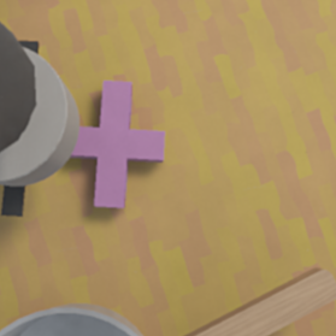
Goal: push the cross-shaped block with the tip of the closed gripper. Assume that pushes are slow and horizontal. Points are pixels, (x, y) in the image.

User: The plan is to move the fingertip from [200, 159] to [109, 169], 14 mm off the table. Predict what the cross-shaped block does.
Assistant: It slides, and turns clockwise by about 25° (seen from above).

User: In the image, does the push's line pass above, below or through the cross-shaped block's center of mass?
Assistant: Below it

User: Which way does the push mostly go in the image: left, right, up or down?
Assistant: left
